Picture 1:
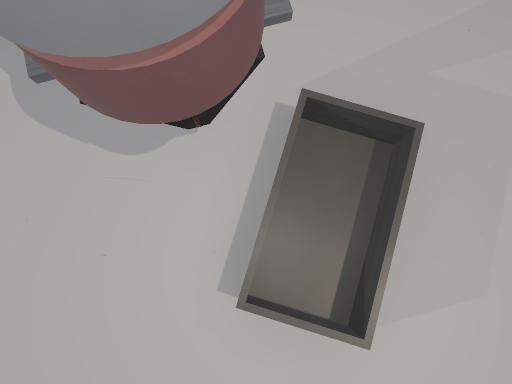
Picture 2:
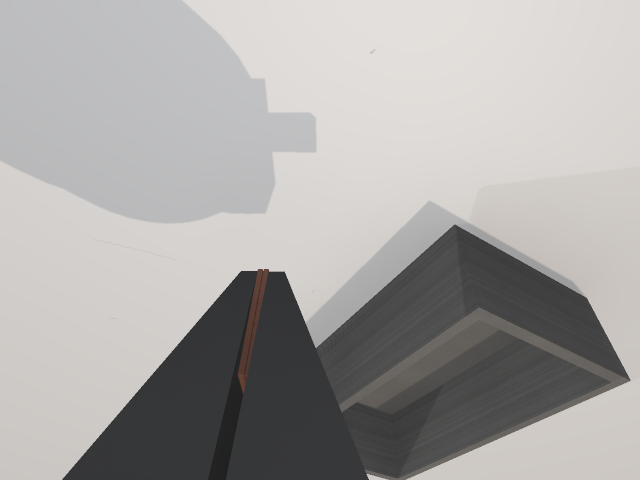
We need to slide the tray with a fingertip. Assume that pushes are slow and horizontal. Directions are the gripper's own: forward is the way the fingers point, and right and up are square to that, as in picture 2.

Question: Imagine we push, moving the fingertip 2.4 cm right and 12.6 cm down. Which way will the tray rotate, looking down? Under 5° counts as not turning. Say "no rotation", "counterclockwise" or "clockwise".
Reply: counterclockwise
